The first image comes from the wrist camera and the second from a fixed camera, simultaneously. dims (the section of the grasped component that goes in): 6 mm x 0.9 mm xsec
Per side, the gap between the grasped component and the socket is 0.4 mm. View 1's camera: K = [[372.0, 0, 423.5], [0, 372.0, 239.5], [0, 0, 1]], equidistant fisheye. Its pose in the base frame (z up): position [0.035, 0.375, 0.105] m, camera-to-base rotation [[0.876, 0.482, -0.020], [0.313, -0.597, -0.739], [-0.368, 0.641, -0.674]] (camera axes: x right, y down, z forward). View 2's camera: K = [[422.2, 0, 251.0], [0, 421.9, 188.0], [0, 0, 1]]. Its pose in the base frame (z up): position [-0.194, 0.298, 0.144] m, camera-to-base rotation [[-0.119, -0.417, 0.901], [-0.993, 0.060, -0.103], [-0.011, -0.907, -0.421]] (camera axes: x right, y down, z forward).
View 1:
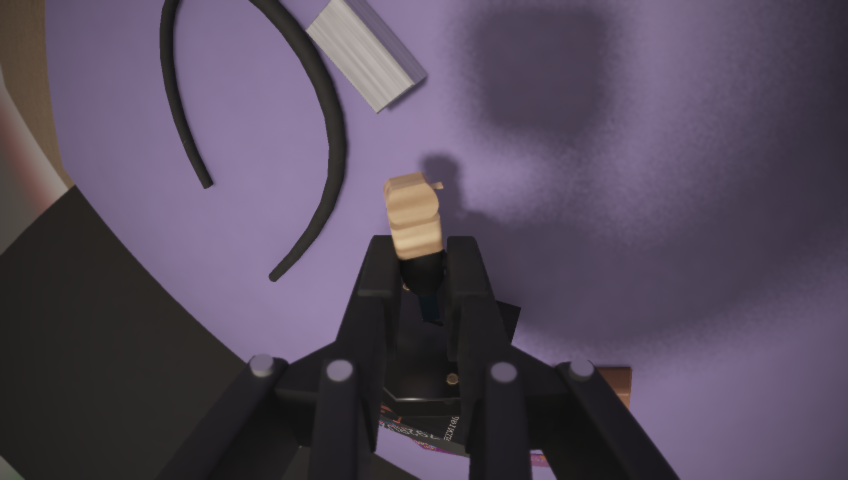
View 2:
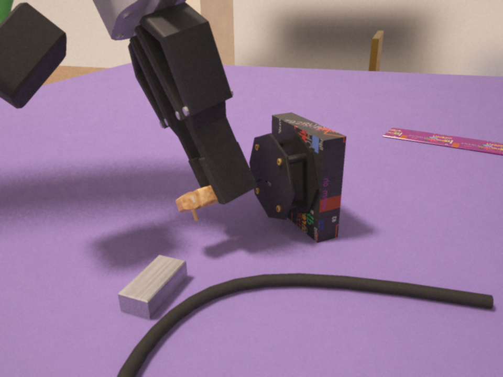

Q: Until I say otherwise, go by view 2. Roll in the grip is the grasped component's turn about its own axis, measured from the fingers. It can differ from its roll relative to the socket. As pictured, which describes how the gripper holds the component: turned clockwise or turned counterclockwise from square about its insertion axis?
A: It's held turned counterclockwise from square.
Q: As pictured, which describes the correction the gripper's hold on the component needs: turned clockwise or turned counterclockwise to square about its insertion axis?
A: It needs to be turned clockwise.
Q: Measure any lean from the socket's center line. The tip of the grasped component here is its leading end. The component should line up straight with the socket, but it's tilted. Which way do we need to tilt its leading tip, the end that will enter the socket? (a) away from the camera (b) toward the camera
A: b
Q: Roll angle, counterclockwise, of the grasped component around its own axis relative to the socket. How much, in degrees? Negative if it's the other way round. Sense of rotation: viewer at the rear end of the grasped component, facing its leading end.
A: +34
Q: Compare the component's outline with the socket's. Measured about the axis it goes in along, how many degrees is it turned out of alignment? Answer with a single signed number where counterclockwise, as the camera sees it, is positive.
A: +34 degrees
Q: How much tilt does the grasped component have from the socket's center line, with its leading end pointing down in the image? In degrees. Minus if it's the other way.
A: -5
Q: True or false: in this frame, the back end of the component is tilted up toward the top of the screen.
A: False
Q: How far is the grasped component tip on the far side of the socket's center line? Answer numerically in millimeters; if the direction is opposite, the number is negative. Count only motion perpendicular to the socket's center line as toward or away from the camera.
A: -1.5
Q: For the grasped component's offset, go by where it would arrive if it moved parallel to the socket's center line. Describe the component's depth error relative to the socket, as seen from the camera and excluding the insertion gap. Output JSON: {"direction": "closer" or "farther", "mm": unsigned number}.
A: {"direction": "closer", "mm": 1.5}
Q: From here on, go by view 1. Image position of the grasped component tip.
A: [431, 319]
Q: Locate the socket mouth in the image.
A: [434, 321]
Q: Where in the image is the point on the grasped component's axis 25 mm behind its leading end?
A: [422, 269]
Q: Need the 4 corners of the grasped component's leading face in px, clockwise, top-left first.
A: [422, 320], [439, 316], [440, 318], [423, 322]
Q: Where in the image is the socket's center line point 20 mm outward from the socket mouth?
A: [436, 287]
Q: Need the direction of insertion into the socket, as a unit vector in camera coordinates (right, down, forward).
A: [-0.01, 0.72, 0.69]
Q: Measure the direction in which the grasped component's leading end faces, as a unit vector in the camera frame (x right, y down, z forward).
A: [0.12, 0.76, 0.64]
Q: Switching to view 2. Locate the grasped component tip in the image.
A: [260, 180]
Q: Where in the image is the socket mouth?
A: [268, 183]
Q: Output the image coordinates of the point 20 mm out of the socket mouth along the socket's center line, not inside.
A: [239, 189]
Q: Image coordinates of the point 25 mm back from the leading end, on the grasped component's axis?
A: [226, 190]
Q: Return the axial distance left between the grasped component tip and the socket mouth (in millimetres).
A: 5.7
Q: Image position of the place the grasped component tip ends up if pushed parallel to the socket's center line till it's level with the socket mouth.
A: [268, 178]
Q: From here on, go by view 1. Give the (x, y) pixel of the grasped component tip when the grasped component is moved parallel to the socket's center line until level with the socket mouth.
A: [431, 328]
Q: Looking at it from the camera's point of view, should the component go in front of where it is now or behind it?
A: behind
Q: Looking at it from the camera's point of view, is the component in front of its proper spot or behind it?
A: front
